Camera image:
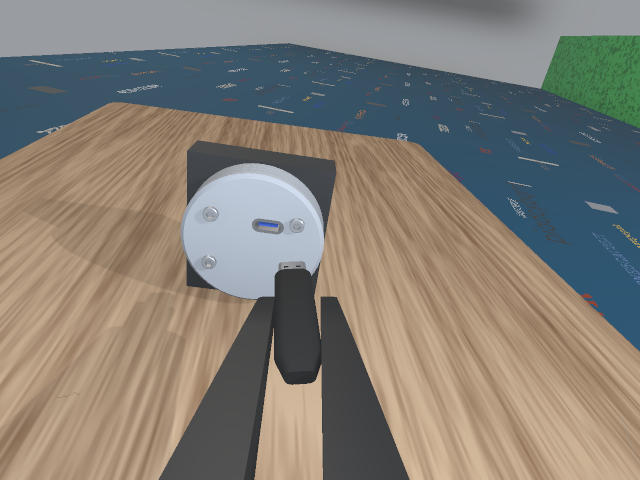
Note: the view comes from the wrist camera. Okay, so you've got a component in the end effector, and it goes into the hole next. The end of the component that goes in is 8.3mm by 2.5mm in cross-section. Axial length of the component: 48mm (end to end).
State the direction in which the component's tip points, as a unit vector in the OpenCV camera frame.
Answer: [-0.10, -0.43, 0.90]
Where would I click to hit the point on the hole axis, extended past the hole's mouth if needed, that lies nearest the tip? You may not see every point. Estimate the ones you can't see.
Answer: [261, 251]
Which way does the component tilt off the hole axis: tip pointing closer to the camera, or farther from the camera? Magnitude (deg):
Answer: Farther, 3 degrees
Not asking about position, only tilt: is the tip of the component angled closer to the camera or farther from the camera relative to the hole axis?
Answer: Farther
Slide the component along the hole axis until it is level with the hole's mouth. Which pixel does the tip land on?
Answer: [294, 238]
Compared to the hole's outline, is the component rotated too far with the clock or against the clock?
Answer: against
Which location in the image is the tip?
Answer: [291, 264]
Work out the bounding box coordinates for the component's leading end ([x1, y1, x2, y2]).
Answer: [278, 260, 305, 268]
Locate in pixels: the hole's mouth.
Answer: [267, 226]
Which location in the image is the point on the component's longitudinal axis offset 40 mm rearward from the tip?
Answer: [298, 352]
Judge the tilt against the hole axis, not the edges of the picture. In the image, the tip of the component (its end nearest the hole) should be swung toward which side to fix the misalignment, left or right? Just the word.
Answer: right
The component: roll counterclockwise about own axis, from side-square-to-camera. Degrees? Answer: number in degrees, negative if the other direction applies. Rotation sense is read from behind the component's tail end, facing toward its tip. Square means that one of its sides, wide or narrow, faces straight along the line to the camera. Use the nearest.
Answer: -2
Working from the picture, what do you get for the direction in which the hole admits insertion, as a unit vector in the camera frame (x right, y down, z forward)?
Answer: [-0.01, -0.46, 0.89]
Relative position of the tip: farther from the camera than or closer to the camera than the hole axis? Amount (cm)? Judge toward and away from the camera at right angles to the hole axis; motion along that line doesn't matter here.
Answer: Farther, 0.30 cm
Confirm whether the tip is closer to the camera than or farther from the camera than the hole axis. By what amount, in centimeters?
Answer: Farther, 0.30 cm
